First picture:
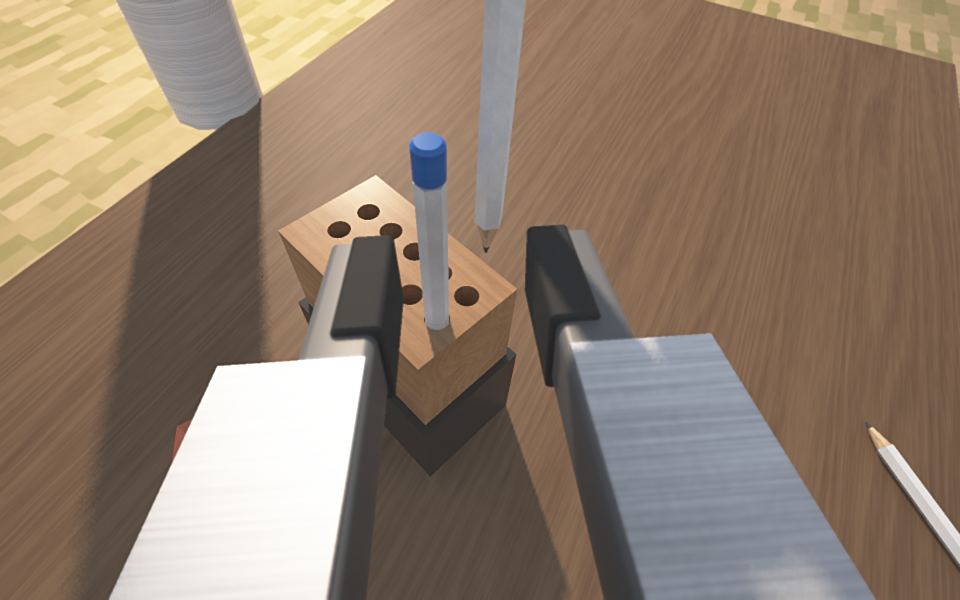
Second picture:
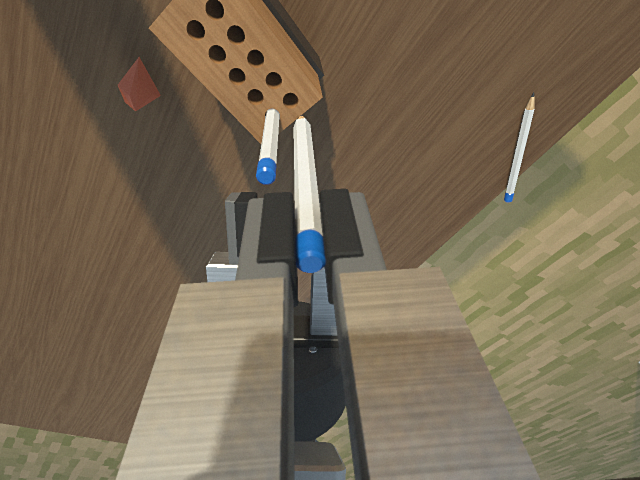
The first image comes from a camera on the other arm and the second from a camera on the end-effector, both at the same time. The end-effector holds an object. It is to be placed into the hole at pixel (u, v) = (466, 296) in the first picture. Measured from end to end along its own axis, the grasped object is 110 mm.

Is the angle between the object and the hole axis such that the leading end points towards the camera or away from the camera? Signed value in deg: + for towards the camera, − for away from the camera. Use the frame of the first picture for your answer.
0.0
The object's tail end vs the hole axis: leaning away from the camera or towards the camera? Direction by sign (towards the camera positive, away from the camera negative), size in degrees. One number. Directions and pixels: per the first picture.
0.0
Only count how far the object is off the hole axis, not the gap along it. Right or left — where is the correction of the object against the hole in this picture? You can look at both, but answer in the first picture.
Left
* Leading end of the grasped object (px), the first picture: (485, 252)
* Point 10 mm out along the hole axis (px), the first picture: (467, 278)
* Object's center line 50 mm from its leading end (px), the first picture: (497, 105)
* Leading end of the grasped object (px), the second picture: (301, 115)
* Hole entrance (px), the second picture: (290, 100)
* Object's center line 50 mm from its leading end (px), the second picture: (304, 161)
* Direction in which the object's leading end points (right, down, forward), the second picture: [-0.06, -0.63, 0.77]
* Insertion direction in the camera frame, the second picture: [-0.06, -0.63, 0.77]
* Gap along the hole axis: 22.7 mm
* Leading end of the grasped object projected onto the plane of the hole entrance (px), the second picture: (300, 101)
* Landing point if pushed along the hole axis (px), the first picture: (482, 295)
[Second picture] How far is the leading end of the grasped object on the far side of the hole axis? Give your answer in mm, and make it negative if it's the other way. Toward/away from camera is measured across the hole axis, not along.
0.2
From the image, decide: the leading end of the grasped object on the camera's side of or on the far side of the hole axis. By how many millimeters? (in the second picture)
Far side, 0.2 mm
